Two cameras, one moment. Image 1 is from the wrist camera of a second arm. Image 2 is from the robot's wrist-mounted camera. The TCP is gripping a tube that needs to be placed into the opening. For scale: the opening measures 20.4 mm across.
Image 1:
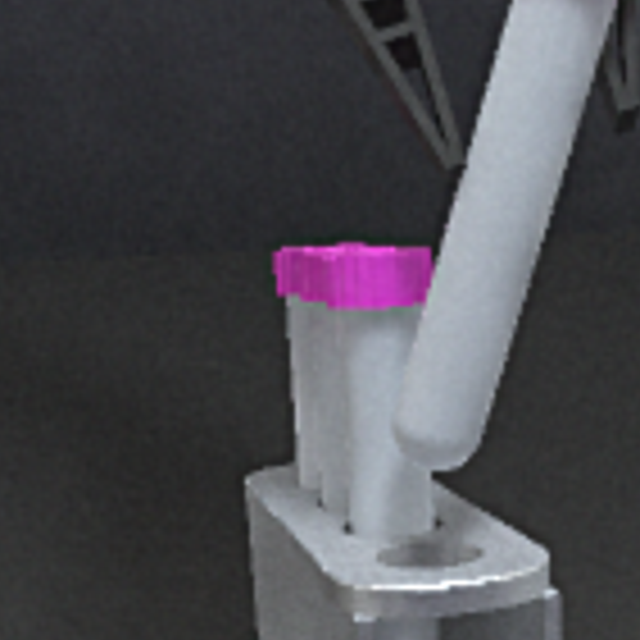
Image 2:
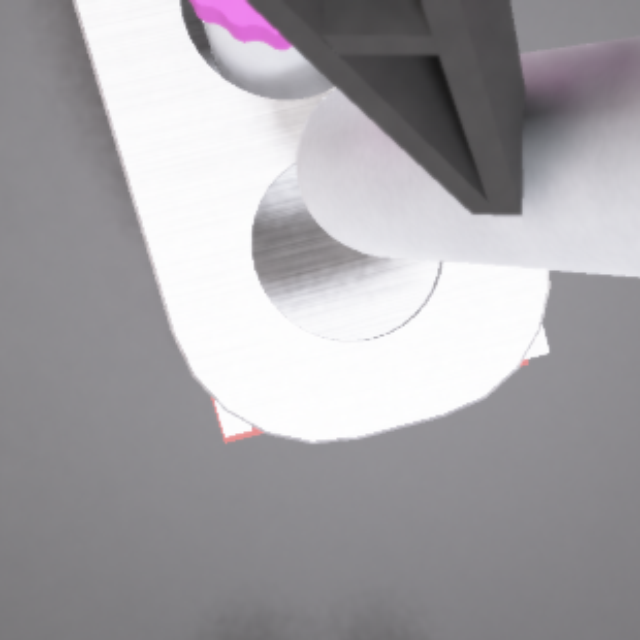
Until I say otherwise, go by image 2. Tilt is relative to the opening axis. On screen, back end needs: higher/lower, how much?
Higher, 2°

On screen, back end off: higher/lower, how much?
Lower, 2°

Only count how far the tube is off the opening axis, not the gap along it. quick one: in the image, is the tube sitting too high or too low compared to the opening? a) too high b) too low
a

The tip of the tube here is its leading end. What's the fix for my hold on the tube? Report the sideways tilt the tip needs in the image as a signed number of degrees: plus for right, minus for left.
19°
